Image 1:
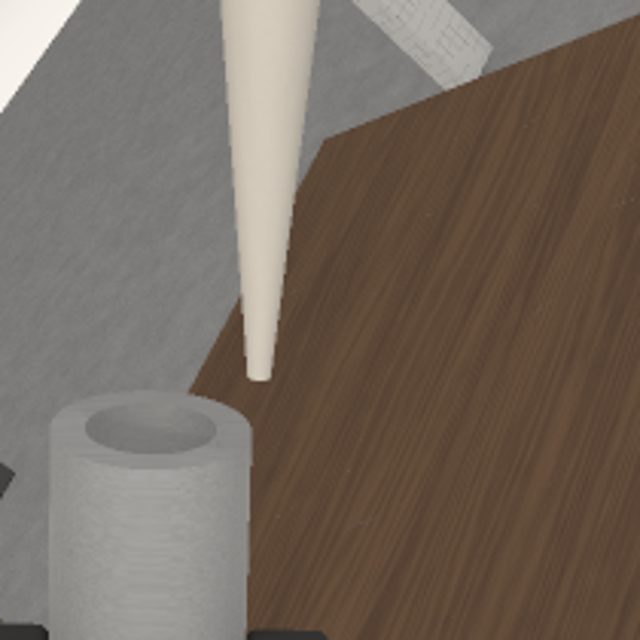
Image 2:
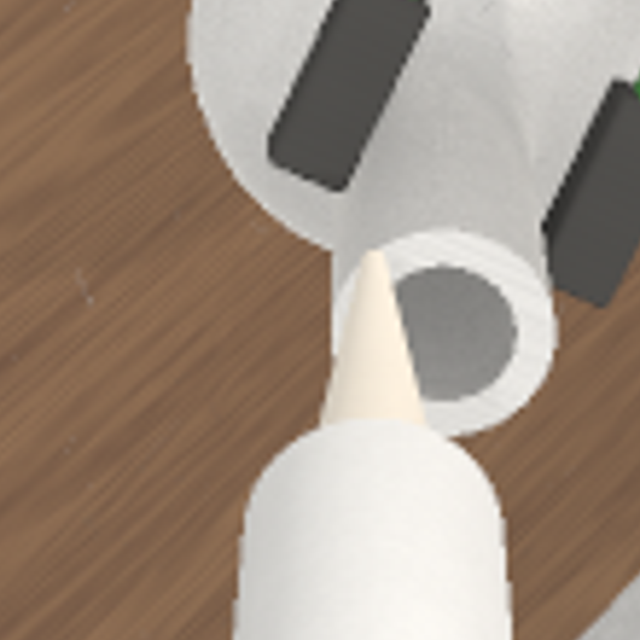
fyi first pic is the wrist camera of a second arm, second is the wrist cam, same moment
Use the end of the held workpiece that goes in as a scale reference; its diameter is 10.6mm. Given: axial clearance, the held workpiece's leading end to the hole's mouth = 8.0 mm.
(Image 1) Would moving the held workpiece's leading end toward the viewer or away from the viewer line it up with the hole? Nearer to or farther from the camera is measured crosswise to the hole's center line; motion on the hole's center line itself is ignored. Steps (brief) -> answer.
Image 1: tip at [259, 376], hole at [150, 427]
Image 2: tip at [373, 261], hole at [442, 334]
Let g be the gap along the axis, d the offset away from image 1's camera, and s the offset to the right in image 1
s ≈ 10.1 mm
In image 1 it looks 4.8 mm out along the axis: 0.92 g + 0.38 d - 0.01 s = 4.8
In image 2 it looks -6.3 mm out along the axis: 0.43 g + 0.78 d - 0.46 s = -6.3
Solving: g = 8.0 mm, d = -6.5 mm
Final answer: Away
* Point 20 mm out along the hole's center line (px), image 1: [154, 228]
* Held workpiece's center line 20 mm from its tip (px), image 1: [265, 164]
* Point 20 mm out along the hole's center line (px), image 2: [448, 442]
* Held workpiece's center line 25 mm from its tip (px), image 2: [373, 398]
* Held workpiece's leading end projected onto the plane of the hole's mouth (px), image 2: [373, 224]
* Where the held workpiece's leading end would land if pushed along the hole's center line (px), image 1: [256, 458]

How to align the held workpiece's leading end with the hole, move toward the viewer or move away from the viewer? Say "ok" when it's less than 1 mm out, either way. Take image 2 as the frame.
Away

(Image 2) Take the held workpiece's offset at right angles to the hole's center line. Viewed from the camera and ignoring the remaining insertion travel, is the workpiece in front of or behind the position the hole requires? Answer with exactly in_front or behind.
in_front
